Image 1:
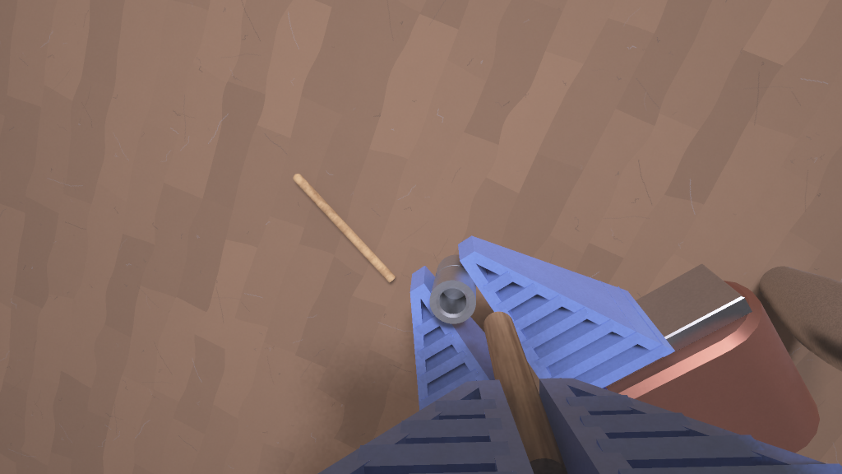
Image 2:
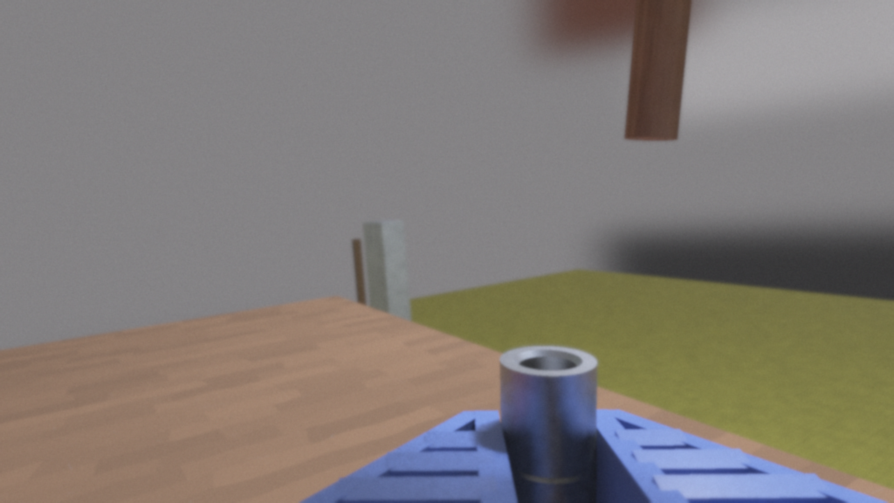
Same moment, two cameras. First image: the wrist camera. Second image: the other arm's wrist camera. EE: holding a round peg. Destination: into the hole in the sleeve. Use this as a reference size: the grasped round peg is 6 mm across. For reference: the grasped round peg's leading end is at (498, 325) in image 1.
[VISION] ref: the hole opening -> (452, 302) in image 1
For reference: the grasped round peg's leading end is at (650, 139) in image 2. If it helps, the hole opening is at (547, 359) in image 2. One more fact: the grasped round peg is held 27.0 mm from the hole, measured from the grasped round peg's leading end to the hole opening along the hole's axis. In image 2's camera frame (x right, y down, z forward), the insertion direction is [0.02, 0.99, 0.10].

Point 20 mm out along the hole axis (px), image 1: (448, 336)
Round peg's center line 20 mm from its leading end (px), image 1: (513, 376)
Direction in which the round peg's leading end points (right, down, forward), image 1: [0.03, -0.25, 0.97]
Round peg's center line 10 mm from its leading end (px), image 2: (658, 51)
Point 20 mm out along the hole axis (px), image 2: (546, 200)
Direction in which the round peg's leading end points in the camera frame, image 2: [-0.04, 0.99, 0.15]
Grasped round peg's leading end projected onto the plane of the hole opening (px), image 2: (646, 360)
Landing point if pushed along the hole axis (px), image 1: (494, 280)
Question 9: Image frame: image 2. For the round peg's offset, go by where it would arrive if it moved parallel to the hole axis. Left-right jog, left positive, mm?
12 mm
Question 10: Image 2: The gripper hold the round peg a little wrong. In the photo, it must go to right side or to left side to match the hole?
Left side
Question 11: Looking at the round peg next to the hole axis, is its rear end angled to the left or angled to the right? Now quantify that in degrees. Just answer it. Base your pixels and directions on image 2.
4.2° right
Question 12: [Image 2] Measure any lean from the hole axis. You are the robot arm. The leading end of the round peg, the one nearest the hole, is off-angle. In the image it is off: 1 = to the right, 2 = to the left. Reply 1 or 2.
2
